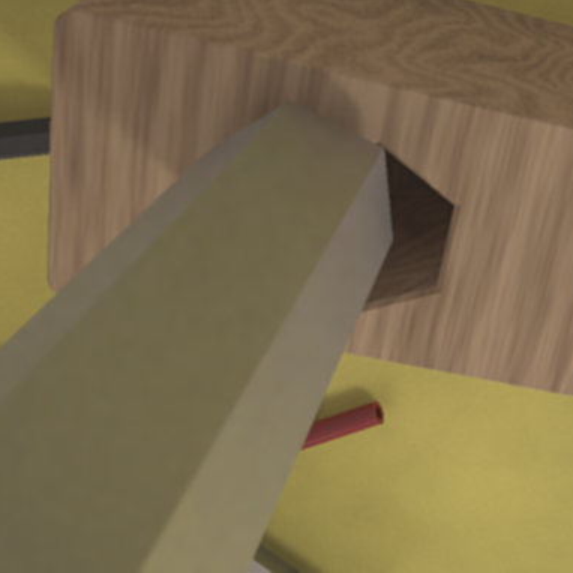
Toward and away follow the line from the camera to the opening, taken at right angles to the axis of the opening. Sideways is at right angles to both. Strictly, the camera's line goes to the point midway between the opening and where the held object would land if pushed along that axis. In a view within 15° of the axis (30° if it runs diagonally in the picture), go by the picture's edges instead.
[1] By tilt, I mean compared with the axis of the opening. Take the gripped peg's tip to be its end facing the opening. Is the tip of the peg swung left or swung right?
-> It's swung right.

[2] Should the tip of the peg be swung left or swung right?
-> It should be swung left.

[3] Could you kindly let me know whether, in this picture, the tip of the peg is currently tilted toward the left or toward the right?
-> The tip is tilted toward the right.

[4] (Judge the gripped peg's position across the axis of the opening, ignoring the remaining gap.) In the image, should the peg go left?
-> No

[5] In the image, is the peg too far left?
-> Yes

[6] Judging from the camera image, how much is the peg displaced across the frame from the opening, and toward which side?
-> 11.4 mm toward the left

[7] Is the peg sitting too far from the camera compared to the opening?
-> No

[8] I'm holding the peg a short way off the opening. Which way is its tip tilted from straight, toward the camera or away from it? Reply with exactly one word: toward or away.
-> away

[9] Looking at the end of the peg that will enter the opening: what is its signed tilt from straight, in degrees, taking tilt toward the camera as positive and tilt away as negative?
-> -4°

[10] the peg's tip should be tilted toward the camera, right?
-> yes

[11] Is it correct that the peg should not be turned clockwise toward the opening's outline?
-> No
